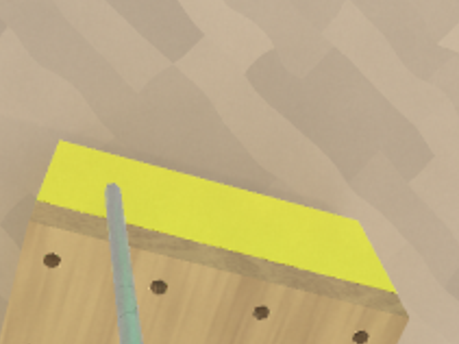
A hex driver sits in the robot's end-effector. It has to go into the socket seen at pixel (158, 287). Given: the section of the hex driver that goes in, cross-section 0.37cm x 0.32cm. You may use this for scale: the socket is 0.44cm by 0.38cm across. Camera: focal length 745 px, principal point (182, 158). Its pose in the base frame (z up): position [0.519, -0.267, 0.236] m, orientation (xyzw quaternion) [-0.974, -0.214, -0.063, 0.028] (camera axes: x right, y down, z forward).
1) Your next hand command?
Swing the hex driver's rear end 7.0 degrees to the left, pivoting on its tip. Roll it 2.9 degrees anticlockwise, as seen from its rear end. Move the hex driver 12.7 mm to the right and 26.5 mm further from the camera. Then push it straight in.
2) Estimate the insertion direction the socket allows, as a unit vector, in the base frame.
[-0.07, 0.40, -0.91]
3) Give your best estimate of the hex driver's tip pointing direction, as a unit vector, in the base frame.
[-0.19, 0.38, -0.91]
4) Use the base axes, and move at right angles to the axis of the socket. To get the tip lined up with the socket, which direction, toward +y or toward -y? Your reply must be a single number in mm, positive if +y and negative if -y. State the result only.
-18.1
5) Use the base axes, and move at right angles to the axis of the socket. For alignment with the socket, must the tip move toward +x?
Yes
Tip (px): (112, 189)
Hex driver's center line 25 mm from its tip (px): (119, 244)
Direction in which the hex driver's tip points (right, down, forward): [-0.14, -0.40, 0.91]
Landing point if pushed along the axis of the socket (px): (113, 184)
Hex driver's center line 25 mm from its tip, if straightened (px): (103, 241)
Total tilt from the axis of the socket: 7.2 degrees
